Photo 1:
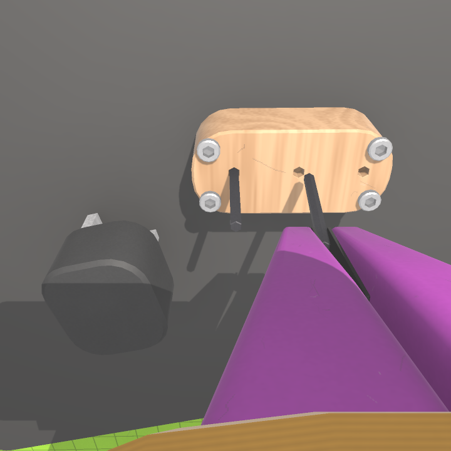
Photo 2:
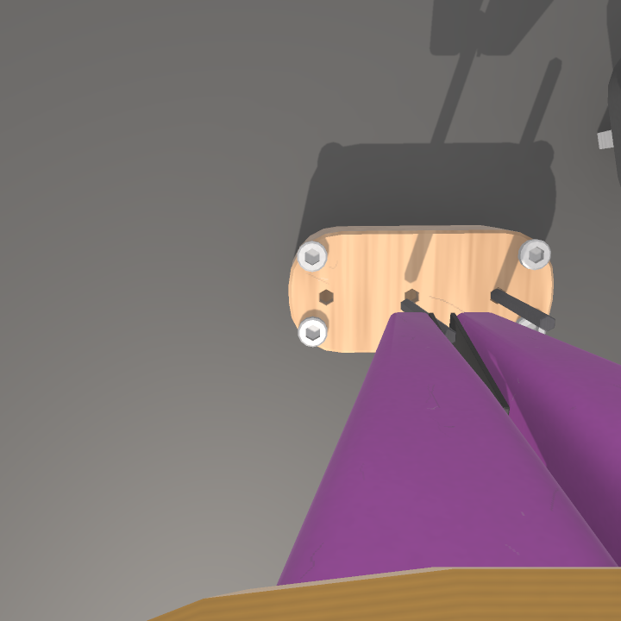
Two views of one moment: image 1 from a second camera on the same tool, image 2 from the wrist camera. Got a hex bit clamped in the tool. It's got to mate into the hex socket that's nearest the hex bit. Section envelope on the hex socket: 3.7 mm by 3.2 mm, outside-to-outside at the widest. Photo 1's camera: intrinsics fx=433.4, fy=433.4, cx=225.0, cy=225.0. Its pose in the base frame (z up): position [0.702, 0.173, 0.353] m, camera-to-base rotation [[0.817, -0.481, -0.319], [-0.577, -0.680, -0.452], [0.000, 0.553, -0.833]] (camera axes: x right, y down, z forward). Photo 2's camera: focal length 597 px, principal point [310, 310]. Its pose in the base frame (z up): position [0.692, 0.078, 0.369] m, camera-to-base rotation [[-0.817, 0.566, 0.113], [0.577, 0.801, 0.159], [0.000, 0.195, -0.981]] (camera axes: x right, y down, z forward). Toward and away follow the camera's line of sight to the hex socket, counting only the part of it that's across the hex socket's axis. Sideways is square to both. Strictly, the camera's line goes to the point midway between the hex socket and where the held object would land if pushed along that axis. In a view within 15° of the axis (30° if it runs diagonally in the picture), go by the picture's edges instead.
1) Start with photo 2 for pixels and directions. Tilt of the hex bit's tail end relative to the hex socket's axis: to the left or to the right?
Right

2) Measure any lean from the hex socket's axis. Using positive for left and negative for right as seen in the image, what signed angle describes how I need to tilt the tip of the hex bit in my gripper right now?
-3°

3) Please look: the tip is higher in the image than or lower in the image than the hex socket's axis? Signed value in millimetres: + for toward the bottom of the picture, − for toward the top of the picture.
+1.1

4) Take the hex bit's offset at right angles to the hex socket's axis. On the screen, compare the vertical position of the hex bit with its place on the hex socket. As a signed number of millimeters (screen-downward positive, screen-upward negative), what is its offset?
+1.1 mm

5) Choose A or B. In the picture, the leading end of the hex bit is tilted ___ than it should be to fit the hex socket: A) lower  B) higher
A

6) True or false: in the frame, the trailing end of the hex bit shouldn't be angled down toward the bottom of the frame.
False
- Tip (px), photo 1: [308, 177]
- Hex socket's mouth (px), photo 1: [298, 172]
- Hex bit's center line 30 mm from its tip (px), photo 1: [322, 238]
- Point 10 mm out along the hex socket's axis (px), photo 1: [303, 188]
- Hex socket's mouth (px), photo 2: [412, 296]
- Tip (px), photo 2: [406, 305]
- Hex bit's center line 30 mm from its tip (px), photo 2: [443, 333]
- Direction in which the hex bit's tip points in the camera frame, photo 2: [-0.05, -0.17, 0.98]
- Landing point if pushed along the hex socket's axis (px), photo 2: [402, 301]
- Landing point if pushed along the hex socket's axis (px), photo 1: [305, 169]

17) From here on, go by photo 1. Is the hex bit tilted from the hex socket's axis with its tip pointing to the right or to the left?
Right
